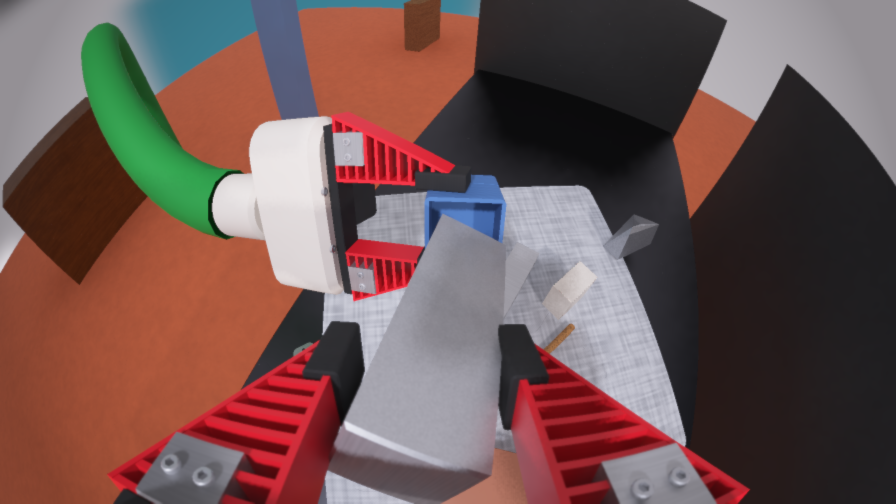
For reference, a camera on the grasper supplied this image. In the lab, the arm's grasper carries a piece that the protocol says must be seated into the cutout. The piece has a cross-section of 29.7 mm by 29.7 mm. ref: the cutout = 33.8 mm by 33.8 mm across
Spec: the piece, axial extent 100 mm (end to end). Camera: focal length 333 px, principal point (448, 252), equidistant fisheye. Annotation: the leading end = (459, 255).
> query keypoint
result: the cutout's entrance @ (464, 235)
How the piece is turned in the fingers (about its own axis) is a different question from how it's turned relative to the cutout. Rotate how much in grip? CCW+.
+23°
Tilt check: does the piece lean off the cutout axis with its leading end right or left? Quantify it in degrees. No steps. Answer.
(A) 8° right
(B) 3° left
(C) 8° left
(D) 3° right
A
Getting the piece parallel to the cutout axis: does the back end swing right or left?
Right
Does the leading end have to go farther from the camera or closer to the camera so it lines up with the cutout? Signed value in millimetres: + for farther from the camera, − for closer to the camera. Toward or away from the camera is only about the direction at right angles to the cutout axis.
-2
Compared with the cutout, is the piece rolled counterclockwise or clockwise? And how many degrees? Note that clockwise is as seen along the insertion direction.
Clockwise, 23°
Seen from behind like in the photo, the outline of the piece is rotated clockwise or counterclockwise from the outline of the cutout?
clockwise
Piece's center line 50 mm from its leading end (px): (438, 331)
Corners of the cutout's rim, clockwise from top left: (428, 201), (502, 203), (495, 266), (428, 264)
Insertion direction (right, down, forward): [0.02, -0.48, 0.88]
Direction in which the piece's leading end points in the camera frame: [0.16, -0.47, 0.87]
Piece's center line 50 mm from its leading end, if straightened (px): (461, 333)
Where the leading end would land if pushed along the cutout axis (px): (459, 239)
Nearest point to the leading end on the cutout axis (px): (465, 251)
